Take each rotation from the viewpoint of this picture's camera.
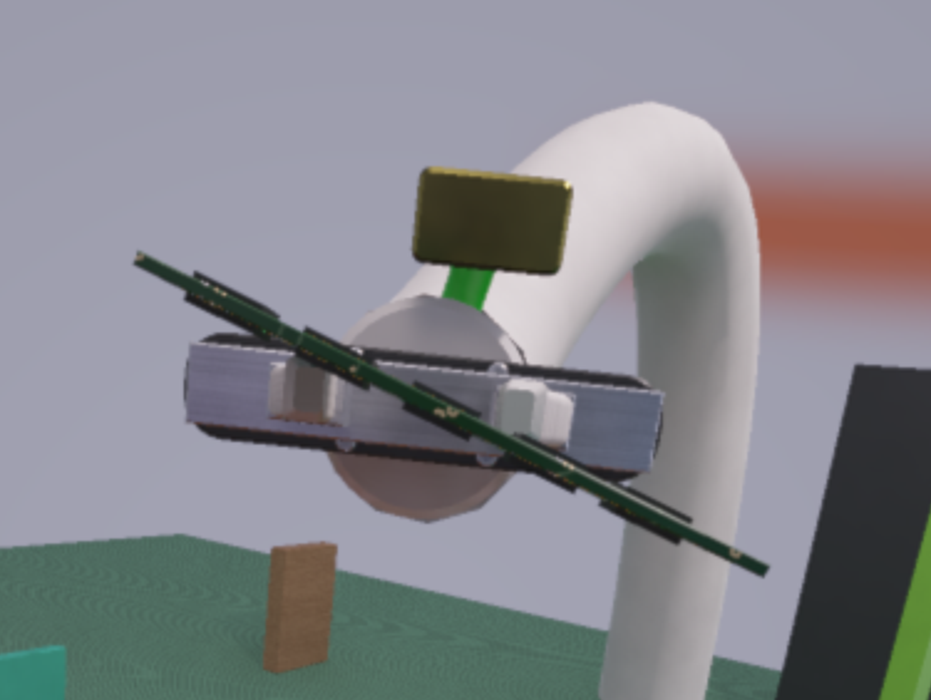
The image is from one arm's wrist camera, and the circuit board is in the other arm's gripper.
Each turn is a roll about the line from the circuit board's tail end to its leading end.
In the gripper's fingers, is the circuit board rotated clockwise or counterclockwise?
Clockwise
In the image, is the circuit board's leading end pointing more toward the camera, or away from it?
Toward
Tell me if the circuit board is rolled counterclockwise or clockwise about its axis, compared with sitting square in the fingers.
Clockwise
